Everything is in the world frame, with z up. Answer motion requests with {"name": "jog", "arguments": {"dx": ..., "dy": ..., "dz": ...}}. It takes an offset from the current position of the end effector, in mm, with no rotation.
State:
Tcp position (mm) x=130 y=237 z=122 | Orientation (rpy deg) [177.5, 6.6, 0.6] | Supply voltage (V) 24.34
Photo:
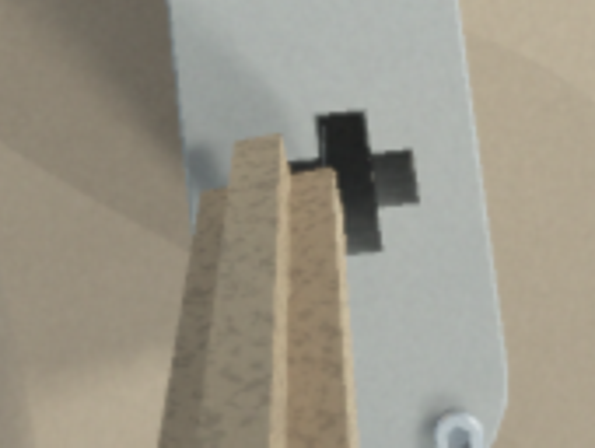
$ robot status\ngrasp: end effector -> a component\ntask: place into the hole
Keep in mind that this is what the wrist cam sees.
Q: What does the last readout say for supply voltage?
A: 24.34 V
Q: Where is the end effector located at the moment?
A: x=130 y=237 z=122
